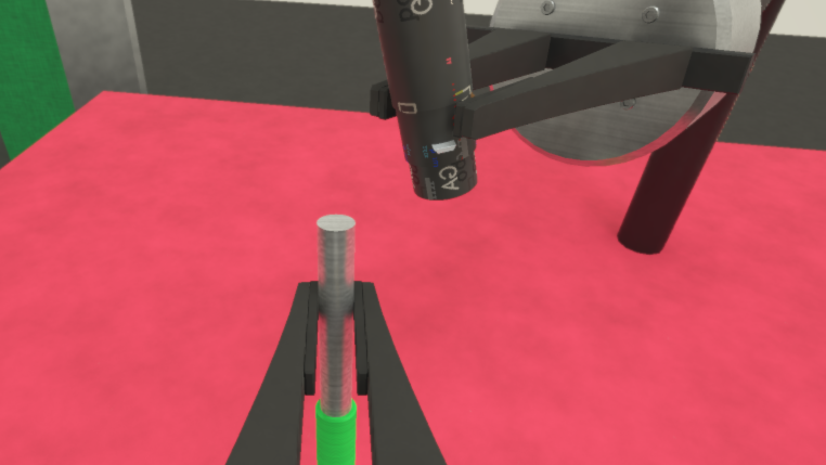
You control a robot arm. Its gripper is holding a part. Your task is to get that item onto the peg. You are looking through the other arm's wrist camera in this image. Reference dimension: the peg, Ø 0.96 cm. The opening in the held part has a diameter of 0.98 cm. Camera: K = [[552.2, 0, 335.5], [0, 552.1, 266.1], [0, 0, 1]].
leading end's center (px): (445, 185)
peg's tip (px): (336, 222)
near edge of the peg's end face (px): (333, 231)
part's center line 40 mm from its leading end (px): (420, 23)
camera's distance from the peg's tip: 13.7 cm
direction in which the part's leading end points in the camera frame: [0.24, 0.81, 0.53]
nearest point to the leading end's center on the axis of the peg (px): (336, 201)
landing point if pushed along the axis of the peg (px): (443, 205)
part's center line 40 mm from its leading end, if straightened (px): (463, 16)
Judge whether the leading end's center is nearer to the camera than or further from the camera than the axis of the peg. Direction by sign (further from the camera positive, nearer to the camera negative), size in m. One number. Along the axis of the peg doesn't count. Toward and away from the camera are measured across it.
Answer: +0.0130
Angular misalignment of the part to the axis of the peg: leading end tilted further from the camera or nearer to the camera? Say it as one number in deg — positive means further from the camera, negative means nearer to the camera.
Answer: +4
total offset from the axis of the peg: 0.0299 m
